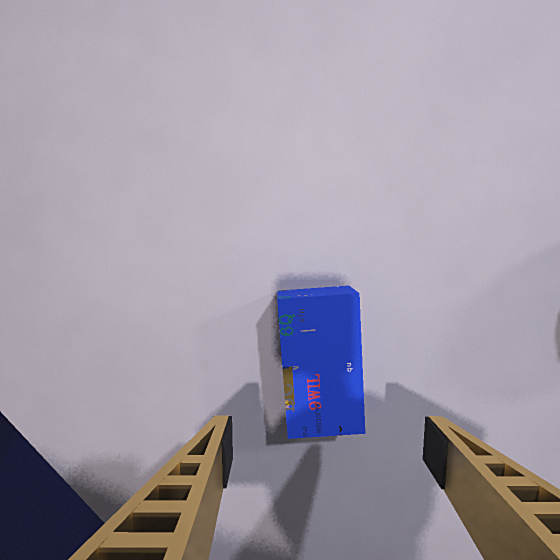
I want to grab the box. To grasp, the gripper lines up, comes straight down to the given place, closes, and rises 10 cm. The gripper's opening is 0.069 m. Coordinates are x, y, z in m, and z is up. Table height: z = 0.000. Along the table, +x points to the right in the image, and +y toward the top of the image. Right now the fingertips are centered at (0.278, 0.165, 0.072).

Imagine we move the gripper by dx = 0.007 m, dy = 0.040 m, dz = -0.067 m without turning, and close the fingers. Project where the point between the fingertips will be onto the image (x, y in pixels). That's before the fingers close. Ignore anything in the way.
(325, 295)

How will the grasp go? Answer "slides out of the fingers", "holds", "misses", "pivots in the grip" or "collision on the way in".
holds

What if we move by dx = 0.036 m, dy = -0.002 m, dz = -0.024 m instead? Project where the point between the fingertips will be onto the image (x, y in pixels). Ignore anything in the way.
(404, 408)

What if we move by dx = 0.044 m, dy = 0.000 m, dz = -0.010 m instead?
(437, 422)
